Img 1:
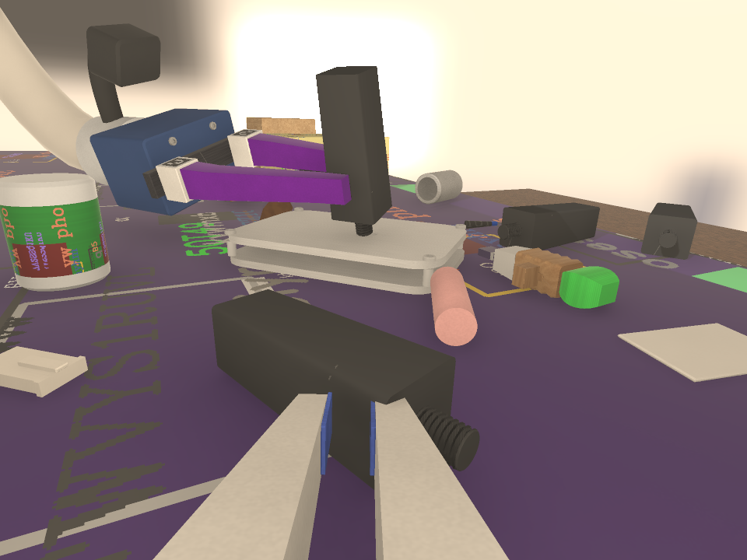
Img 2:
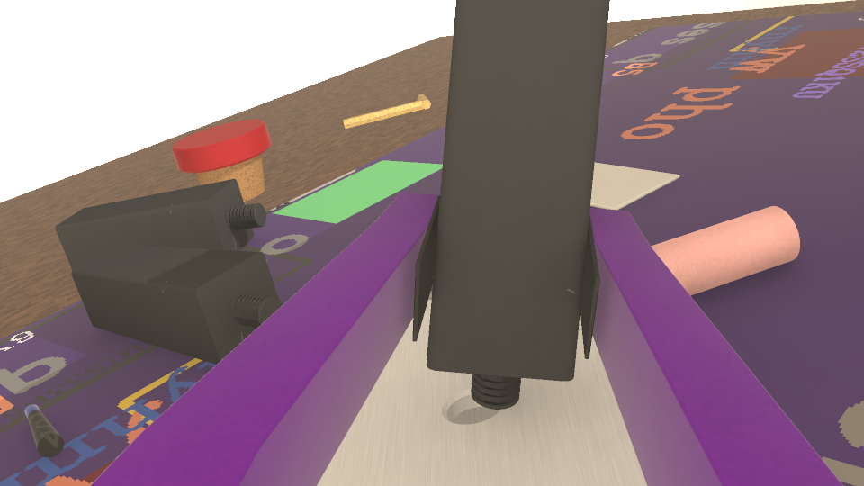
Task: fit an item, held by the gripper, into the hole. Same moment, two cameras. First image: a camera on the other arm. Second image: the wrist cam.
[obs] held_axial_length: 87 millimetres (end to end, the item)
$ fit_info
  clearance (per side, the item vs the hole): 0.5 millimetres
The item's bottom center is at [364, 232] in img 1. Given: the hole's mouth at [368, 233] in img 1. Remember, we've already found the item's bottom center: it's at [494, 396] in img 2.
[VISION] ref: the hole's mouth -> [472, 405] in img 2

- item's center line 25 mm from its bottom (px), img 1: [360, 192]
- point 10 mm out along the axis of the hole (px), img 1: [368, 216]
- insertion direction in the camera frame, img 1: [-0.02, 0.94, 0.34]
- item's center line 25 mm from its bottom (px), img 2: [504, 283]
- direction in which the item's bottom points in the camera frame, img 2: [-0.04, 0.92, 0.39]
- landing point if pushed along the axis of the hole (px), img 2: [496, 401]
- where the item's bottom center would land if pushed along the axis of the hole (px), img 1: [364, 234]
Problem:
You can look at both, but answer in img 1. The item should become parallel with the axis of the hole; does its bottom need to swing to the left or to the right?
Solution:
left
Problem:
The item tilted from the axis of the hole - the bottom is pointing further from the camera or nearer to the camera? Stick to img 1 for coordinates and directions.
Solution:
further
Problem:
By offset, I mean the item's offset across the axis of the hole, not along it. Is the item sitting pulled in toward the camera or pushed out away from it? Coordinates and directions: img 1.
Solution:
Pulled in toward the camera, 4 mm.
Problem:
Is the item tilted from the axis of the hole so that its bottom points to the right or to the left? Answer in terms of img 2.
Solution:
left
